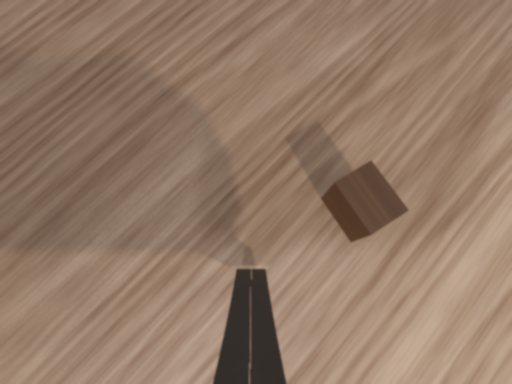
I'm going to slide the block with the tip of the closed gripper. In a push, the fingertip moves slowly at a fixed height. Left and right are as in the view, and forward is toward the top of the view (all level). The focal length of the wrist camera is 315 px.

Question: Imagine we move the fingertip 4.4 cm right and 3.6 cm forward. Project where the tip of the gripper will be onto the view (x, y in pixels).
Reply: (335, 202)

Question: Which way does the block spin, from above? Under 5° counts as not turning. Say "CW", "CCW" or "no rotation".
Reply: CW

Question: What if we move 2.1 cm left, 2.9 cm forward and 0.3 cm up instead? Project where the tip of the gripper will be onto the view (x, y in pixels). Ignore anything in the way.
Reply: (210, 212)

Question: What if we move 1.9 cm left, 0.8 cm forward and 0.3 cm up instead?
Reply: (211, 255)
